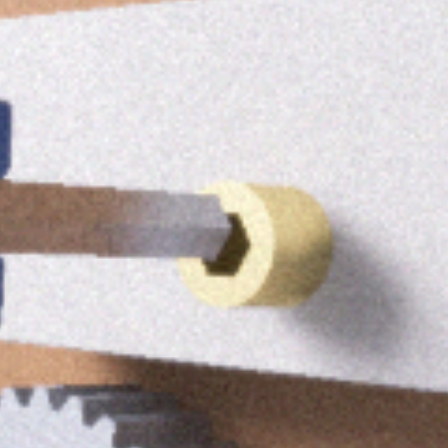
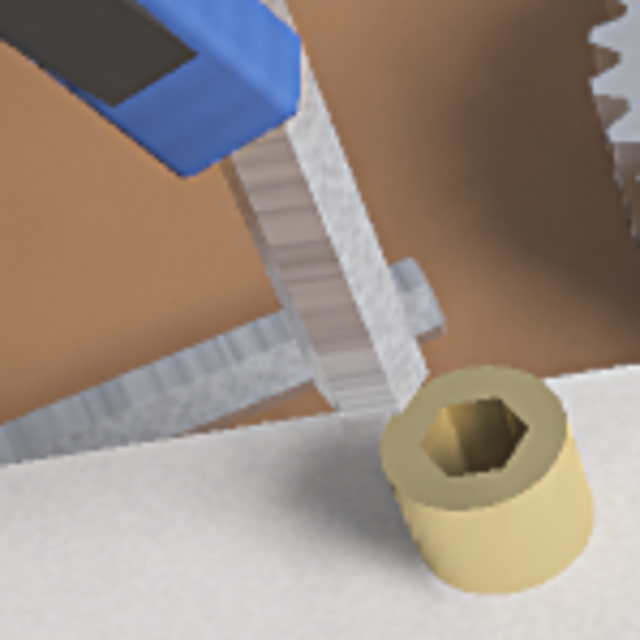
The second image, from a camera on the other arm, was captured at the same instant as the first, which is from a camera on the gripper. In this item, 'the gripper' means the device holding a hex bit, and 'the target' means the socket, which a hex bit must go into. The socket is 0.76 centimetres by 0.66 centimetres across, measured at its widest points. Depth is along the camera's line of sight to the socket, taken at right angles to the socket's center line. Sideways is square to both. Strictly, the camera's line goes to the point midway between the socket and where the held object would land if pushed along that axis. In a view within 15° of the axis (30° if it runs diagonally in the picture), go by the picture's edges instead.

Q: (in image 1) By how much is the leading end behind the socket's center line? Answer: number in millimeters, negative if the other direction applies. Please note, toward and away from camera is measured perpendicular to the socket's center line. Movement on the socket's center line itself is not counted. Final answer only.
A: -4.6
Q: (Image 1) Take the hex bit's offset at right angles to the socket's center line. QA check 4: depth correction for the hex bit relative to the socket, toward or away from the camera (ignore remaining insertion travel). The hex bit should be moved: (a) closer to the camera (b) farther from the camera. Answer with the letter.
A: b
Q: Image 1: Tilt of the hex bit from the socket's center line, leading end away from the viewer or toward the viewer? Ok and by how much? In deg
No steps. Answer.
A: 0 degrees
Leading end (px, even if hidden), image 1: (204, 227)
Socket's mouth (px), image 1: (222, 244)
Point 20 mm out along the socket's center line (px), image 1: (84, 238)
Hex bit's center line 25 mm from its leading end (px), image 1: (15, 217)
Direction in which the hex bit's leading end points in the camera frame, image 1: [0.77, 0.00, 0.63]
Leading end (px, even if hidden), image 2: (375, 386)
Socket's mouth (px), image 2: (474, 437)
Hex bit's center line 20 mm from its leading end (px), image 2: (284, 167)
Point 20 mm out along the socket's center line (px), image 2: (397, 233)
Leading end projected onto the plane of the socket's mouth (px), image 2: (408, 465)
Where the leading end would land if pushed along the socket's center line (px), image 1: (259, 230)
